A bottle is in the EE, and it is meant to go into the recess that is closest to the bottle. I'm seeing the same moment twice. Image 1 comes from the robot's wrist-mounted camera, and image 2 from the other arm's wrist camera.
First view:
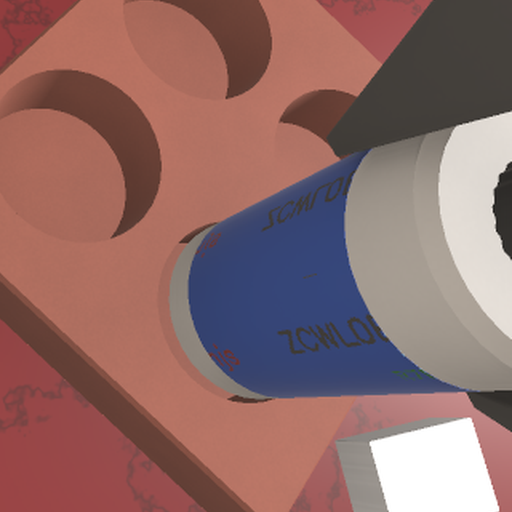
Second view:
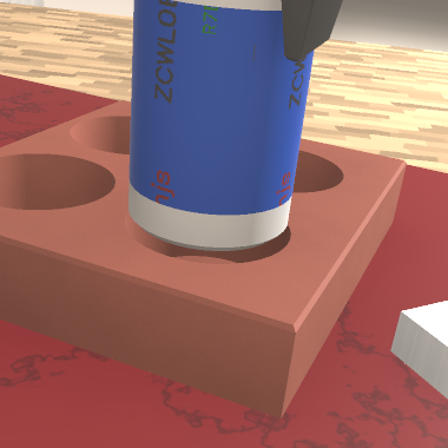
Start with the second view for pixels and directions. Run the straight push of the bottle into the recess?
Yes. It's lined up and straight, so guide it straight in.
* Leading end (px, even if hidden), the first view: (245,308)
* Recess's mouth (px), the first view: (241,309)
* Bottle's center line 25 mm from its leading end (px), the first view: (317,289)
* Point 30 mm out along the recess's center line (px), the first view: (328,286)
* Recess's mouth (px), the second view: (208,224)
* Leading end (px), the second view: (208,218)
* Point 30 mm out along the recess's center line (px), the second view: (217,118)
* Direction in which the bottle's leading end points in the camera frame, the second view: [-0.09, 0.87, 0.49]
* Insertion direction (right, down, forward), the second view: [-0.08, 0.87, 0.49]
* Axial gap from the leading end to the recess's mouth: 2.1 mm
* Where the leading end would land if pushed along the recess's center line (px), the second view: (207,225)
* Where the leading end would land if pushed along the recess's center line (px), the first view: (240,310)
